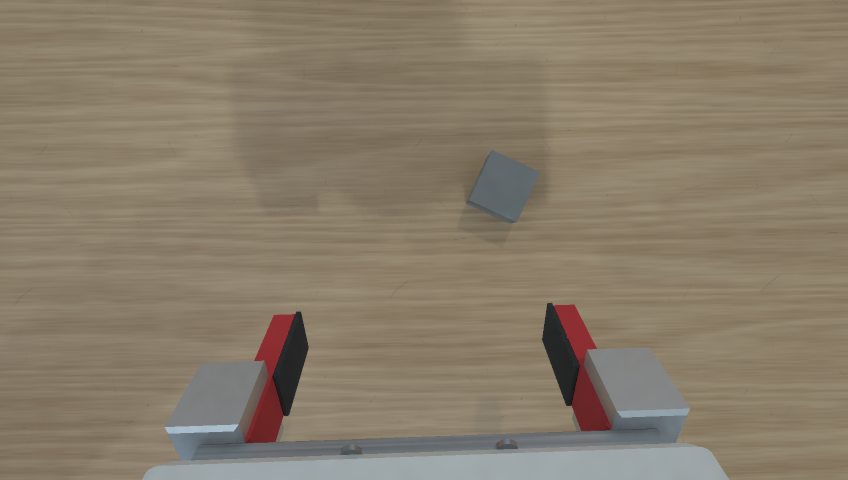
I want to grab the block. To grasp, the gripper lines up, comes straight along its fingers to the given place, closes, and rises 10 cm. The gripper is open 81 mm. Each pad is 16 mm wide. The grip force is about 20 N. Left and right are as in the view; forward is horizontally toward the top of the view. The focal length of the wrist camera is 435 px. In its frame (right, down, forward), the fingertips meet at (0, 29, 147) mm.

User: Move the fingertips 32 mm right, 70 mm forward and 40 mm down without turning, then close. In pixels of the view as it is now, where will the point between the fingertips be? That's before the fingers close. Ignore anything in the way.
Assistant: (498, 144)

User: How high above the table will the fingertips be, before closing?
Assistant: 19 mm

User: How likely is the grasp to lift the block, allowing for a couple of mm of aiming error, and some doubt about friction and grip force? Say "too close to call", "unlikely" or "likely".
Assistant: unlikely
